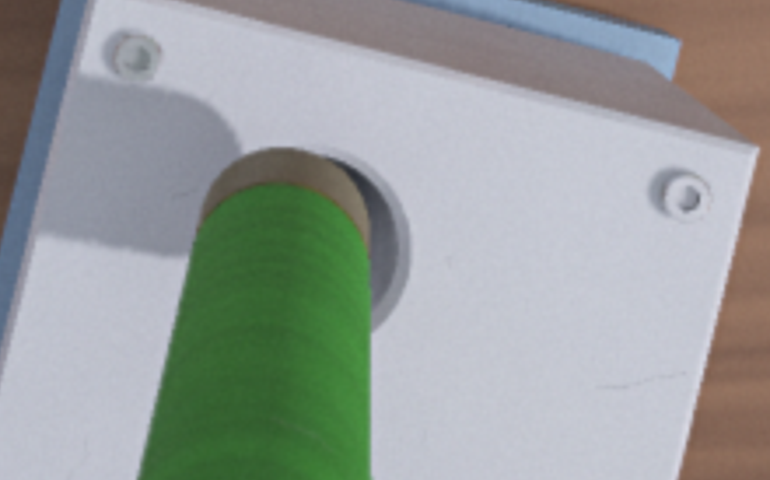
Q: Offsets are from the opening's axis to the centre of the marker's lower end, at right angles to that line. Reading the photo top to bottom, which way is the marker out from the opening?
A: Toward the top

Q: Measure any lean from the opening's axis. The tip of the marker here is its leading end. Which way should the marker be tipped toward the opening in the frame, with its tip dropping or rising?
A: dropping

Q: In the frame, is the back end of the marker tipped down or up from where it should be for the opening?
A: down

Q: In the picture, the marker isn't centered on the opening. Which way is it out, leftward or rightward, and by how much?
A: Leftward, 2.3 mm

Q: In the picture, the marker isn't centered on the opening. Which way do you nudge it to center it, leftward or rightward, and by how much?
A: Rightward, 2.3 mm

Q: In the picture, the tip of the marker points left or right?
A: right
